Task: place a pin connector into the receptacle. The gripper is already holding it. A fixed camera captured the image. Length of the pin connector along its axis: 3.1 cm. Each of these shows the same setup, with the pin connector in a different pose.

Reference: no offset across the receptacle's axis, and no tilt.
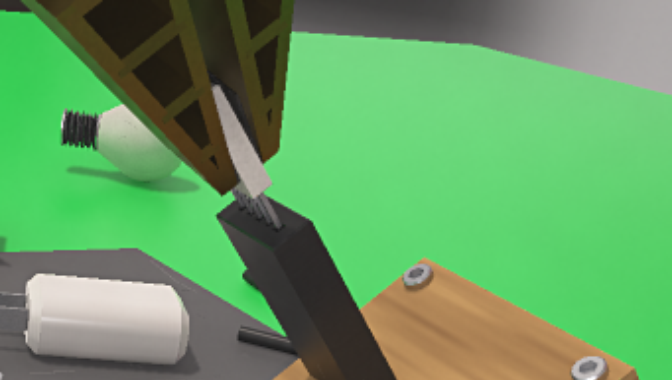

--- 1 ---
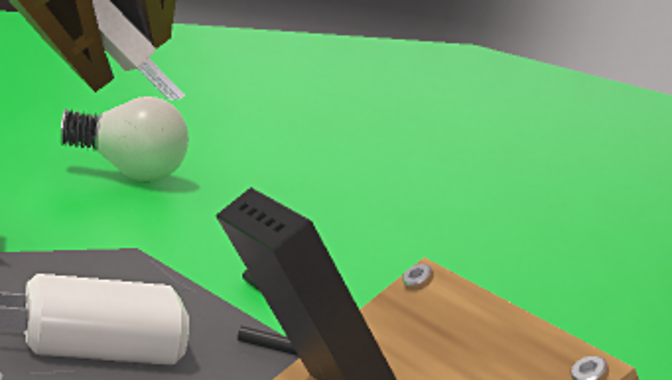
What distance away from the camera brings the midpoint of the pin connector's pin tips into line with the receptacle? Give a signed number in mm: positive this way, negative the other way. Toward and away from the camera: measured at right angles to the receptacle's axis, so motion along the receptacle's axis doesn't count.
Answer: -4.8
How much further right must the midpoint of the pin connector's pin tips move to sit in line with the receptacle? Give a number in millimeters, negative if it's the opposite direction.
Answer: 2.6
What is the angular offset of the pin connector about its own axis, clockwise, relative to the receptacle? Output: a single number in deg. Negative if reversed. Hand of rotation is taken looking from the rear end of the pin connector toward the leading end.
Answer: 5
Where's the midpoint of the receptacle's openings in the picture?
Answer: [260, 216]

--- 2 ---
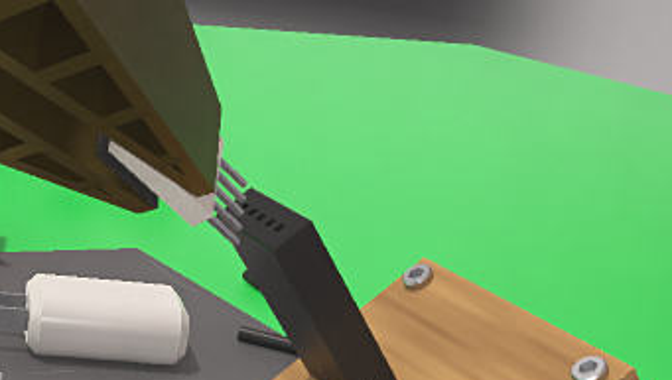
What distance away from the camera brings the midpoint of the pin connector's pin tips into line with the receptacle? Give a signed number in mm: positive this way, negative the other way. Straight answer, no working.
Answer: 9.8
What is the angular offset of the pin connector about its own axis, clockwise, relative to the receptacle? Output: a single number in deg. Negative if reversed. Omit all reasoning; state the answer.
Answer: 43
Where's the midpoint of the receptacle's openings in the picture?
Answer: [260, 216]

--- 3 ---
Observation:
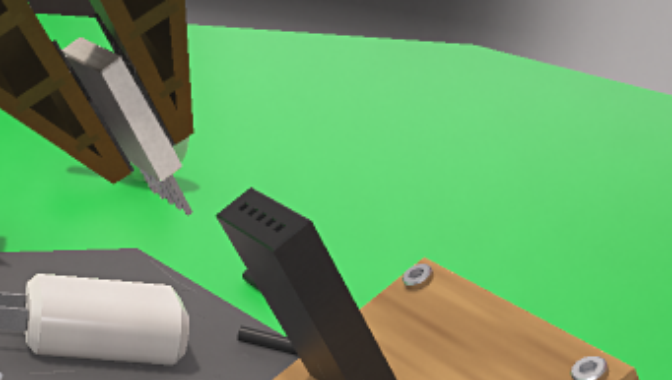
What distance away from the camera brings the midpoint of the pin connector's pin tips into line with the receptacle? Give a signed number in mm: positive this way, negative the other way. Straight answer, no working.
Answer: 7.3
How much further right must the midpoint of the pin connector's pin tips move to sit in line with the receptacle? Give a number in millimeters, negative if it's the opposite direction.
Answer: 12.5
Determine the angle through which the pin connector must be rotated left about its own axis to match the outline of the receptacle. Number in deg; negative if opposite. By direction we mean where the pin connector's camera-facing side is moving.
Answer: 0
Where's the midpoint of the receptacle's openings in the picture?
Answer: [260, 216]

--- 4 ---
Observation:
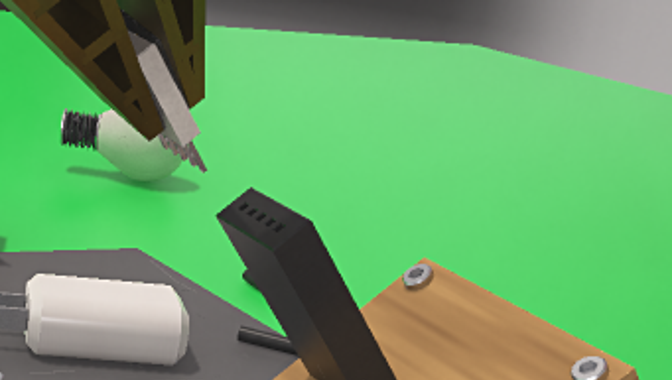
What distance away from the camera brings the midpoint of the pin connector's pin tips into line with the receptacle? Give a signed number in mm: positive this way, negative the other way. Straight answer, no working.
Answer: -26.2
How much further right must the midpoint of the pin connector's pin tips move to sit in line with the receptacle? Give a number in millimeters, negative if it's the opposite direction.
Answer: 7.0
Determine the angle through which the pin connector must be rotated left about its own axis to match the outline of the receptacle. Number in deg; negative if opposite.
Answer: 3
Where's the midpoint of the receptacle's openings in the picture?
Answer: [260, 216]

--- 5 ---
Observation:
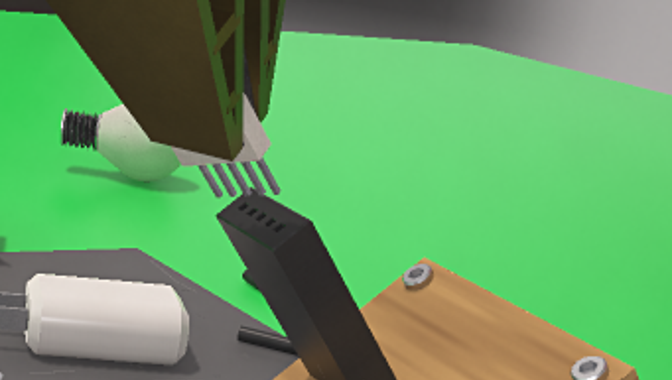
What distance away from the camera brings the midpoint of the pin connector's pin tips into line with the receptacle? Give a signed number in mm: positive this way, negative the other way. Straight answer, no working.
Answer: -0.2
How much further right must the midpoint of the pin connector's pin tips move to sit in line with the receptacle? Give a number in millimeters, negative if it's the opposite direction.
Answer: 0.0
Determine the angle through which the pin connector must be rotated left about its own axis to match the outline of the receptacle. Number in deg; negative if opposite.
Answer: 27
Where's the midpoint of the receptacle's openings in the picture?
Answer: [260, 216]

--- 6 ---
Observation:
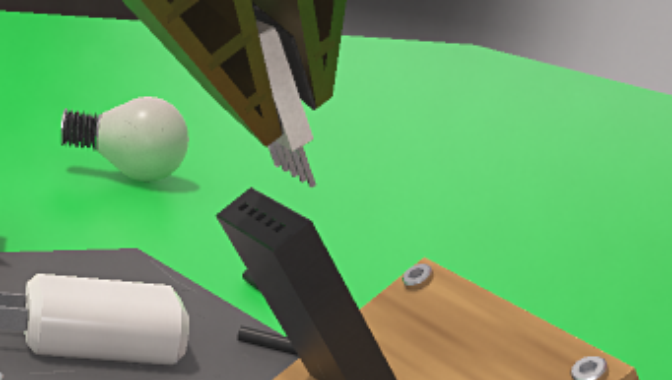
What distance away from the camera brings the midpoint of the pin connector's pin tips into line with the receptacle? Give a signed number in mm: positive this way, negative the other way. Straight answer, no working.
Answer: -2.3
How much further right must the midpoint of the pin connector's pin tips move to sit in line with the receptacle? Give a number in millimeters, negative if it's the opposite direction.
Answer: -9.2
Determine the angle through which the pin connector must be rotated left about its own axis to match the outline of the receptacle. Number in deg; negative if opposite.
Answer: -2
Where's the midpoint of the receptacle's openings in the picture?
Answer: [260, 216]

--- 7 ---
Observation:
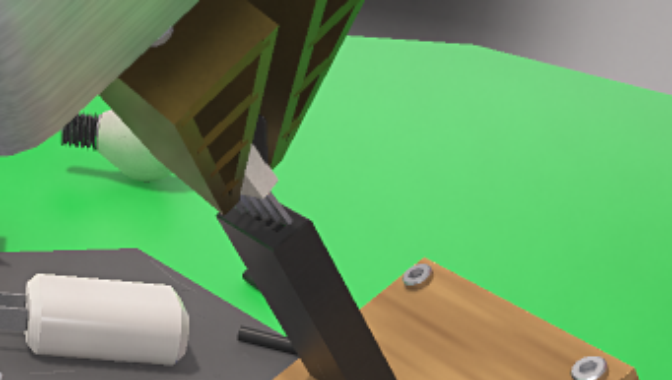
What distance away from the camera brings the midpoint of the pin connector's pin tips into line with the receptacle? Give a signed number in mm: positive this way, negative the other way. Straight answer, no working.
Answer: 2.2
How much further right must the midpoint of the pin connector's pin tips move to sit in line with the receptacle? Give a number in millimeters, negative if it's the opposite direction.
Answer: -0.7
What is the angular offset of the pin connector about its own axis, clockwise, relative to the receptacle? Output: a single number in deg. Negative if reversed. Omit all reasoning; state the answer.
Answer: -12
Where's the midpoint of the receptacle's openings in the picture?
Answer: [260, 216]
